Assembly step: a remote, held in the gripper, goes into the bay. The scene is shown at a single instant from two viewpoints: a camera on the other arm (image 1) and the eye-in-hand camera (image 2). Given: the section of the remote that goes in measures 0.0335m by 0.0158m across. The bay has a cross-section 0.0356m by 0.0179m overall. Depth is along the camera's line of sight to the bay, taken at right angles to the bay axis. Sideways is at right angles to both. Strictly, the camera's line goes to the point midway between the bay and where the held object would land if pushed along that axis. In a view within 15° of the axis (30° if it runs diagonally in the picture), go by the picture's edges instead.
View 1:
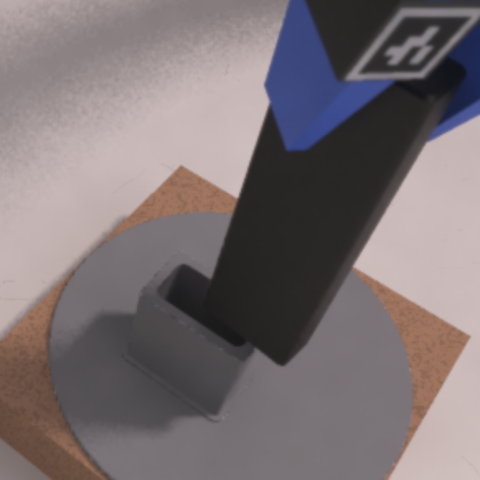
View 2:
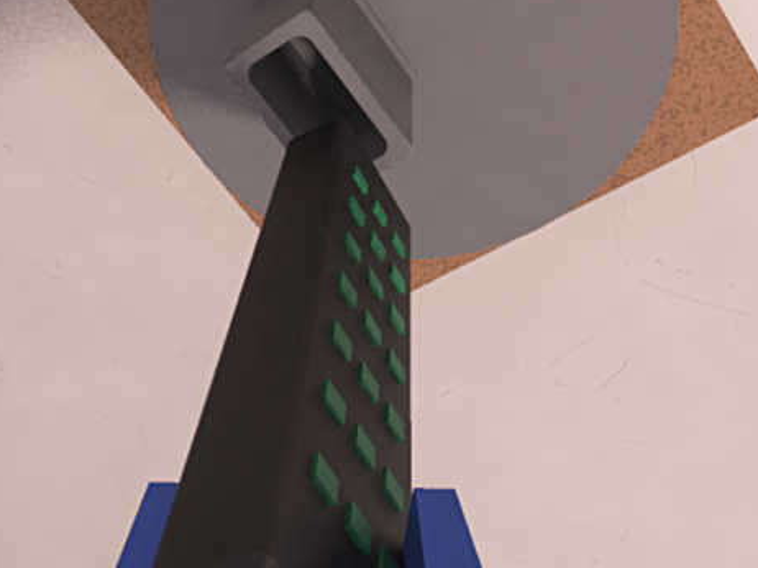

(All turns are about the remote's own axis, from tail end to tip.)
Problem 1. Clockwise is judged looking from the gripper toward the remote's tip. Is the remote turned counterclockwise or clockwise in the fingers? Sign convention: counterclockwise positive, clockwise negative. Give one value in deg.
30.7
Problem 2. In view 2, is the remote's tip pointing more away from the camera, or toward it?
away
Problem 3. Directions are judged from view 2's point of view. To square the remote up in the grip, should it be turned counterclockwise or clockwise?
clockwise
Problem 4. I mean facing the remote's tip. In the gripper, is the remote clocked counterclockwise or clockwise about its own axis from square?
clockwise
